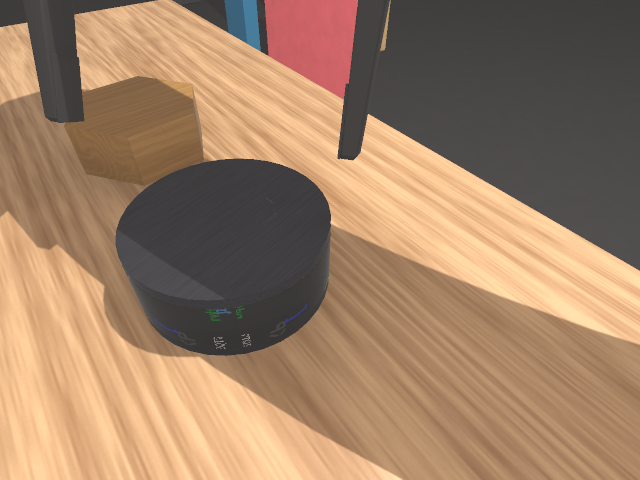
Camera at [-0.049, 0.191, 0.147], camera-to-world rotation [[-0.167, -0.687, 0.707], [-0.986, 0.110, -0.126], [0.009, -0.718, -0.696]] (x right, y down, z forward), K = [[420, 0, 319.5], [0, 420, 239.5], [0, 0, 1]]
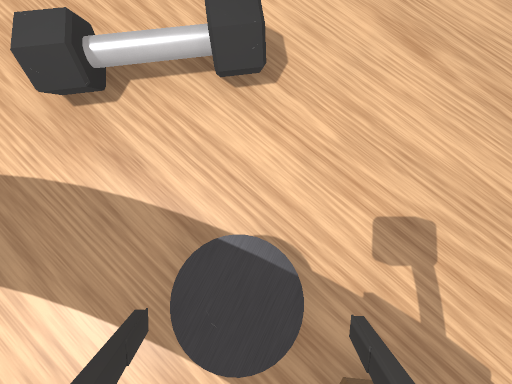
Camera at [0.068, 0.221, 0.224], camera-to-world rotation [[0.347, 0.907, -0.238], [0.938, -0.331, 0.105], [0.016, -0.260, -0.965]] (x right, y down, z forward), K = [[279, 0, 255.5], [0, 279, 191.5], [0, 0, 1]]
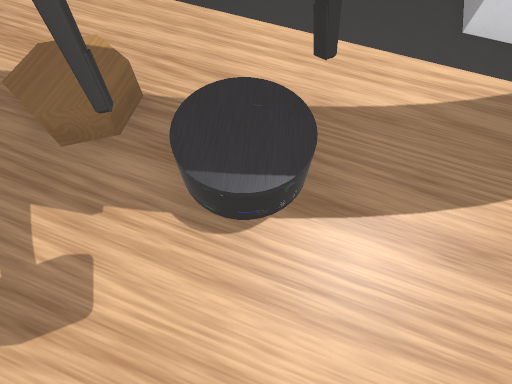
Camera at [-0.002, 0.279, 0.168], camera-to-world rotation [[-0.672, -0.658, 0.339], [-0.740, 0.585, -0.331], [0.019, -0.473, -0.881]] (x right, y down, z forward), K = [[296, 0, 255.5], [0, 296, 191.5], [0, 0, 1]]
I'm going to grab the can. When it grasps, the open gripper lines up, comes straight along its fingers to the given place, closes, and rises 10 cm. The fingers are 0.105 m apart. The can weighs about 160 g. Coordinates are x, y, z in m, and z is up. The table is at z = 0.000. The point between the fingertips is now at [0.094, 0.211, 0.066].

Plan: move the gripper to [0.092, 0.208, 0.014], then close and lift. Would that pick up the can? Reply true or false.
true

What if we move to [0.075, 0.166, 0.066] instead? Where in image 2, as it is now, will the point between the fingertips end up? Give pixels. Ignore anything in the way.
[156, 317]

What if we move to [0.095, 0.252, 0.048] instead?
[315, 292]
